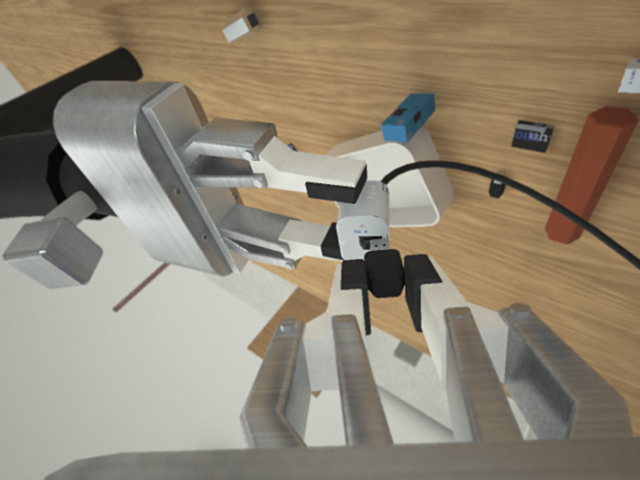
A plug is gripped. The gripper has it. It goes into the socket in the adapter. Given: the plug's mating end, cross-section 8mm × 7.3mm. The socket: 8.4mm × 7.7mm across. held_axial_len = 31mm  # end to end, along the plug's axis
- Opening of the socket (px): [370, 243]
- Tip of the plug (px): [379, 245]
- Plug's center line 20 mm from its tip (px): [384, 271]
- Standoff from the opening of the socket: 1.7 mm
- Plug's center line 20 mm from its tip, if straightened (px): [377, 282]
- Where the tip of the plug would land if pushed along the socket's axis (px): [379, 243]
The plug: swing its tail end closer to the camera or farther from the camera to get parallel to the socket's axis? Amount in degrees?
17.4 deg farther
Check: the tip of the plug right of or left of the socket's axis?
Right
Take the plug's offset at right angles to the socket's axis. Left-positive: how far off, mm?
-4.0 mm
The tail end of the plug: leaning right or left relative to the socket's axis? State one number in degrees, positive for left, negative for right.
-6.7
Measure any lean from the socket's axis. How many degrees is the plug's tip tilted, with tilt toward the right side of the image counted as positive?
-6.7°
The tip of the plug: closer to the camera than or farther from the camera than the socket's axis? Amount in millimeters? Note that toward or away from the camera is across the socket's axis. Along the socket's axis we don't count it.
0.3 mm closer
